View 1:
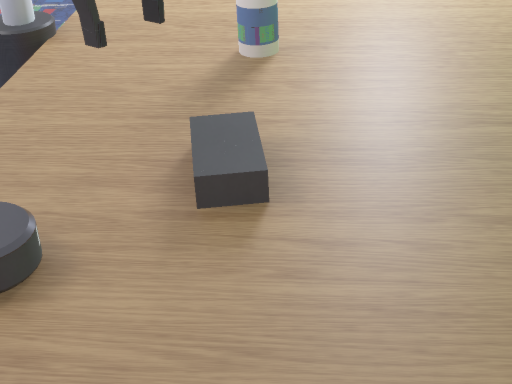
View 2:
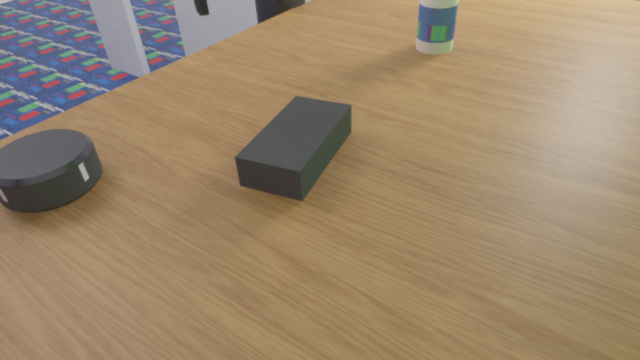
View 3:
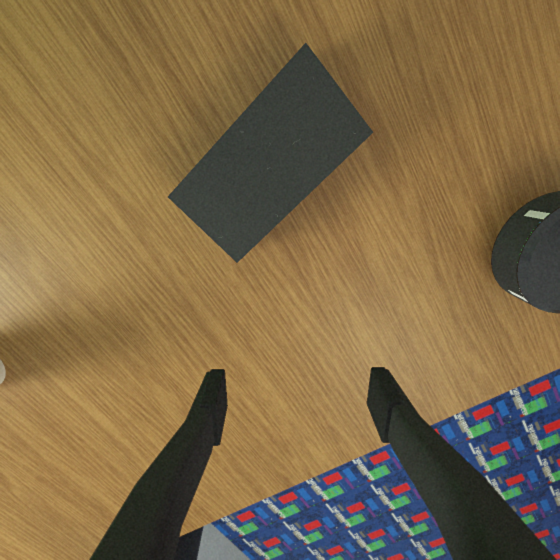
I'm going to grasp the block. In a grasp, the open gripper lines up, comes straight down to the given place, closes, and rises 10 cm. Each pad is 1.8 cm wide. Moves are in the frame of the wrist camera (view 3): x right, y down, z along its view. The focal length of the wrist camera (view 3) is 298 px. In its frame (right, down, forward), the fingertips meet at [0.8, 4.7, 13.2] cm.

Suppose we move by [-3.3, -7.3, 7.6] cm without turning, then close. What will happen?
It slips out as the fingers close.

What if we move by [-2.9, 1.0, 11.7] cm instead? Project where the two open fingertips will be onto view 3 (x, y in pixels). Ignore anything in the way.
[217, 349] and [292, 348]

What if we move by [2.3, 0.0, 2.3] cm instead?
[279, 371] and [399, 370]
